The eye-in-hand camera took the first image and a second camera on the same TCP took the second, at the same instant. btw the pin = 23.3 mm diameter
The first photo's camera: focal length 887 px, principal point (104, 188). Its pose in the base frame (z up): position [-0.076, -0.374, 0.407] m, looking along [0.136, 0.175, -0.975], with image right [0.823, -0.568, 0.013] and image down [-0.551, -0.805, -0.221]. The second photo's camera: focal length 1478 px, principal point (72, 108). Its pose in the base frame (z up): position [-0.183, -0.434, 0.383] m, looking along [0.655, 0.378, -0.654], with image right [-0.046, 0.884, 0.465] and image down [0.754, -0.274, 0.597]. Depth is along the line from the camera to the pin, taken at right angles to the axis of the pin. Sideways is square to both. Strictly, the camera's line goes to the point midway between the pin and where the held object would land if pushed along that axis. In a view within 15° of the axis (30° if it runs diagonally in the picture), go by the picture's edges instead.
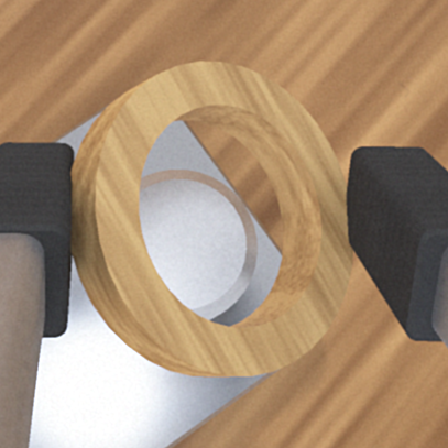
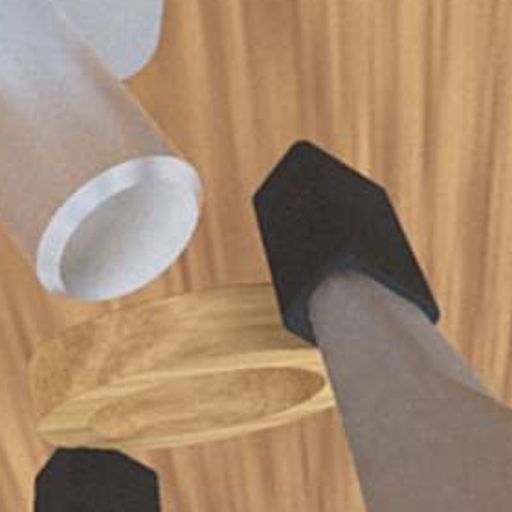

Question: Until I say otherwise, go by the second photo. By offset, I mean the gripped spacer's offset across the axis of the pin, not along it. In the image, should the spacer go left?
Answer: No
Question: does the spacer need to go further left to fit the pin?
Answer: no
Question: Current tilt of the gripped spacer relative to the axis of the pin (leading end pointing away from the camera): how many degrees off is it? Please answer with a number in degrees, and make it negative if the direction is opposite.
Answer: -14
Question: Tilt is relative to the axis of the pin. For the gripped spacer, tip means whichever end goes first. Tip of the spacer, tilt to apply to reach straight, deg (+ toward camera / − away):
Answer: -14°
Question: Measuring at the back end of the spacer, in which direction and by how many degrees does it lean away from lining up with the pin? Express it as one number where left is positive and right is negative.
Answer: +25°
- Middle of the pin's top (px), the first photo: (180, 243)
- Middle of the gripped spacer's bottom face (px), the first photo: (200, 223)
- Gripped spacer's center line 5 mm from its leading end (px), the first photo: (223, 217)
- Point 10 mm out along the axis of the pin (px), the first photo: (187, 231)
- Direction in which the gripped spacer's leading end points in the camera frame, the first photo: [-0.48, 0.19, 0.86]
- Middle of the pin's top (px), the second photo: (129, 241)
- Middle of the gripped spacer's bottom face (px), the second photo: (194, 341)
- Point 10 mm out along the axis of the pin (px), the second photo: (171, 297)
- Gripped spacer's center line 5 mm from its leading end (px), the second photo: (202, 383)
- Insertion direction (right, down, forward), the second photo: [-0.46, -0.60, 0.65]
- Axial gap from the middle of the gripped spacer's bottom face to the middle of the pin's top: 16.4 mm
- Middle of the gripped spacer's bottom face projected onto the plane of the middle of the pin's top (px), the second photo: (124, 247)
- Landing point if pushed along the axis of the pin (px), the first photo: (186, 244)
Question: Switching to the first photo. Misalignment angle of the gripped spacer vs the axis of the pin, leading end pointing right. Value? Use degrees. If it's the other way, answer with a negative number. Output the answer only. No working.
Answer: -28
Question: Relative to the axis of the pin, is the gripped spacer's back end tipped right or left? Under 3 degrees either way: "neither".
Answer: Right
